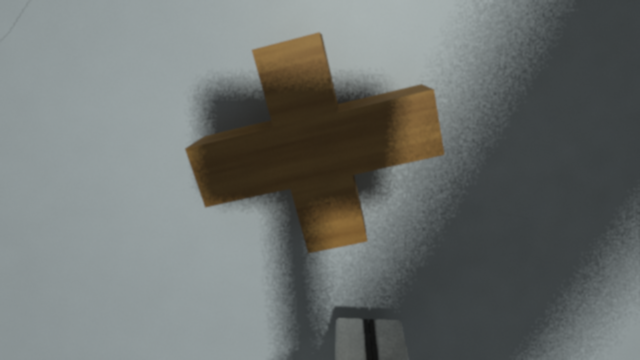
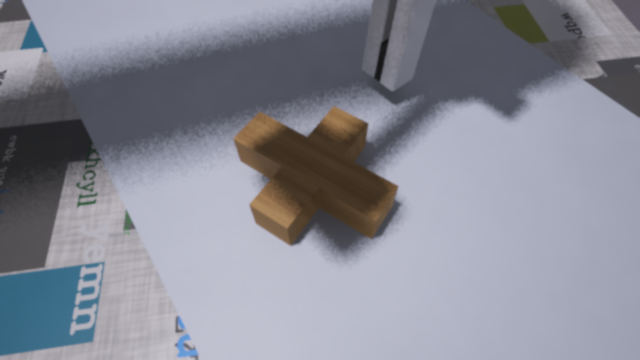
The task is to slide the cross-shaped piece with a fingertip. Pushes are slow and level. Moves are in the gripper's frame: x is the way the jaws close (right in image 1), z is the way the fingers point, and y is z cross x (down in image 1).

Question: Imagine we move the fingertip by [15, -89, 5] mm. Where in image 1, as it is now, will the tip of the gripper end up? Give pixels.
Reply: [431, 88]

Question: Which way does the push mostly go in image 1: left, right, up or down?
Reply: up

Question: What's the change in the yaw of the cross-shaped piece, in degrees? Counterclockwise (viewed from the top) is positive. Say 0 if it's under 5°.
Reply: 50

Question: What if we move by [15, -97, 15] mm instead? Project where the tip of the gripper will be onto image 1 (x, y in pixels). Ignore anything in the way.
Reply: [427, 58]
